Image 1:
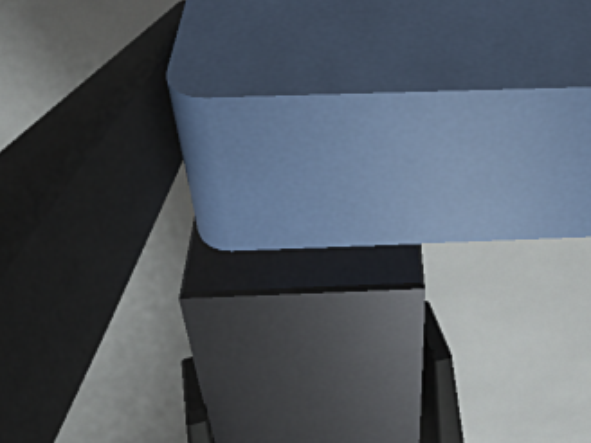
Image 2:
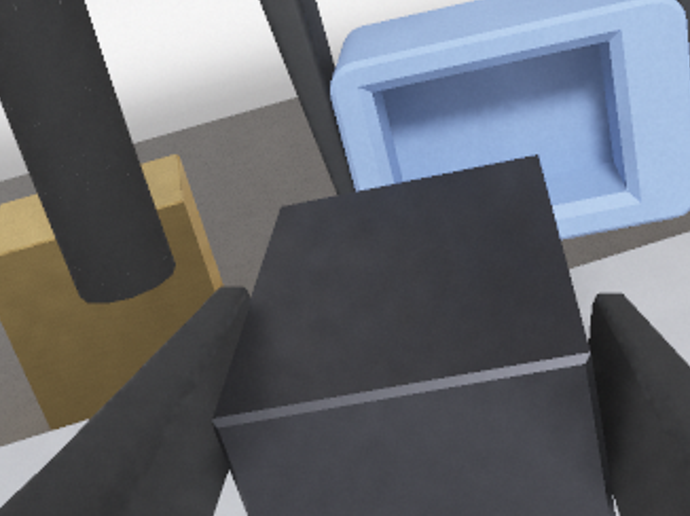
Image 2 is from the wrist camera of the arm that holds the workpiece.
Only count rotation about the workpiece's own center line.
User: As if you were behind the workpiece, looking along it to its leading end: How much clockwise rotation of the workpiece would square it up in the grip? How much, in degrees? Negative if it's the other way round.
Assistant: 13
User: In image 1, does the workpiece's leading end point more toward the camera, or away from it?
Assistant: Toward
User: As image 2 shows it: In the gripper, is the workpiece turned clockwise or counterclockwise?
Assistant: Counterclockwise
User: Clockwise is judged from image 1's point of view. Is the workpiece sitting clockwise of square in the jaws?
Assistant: Yes
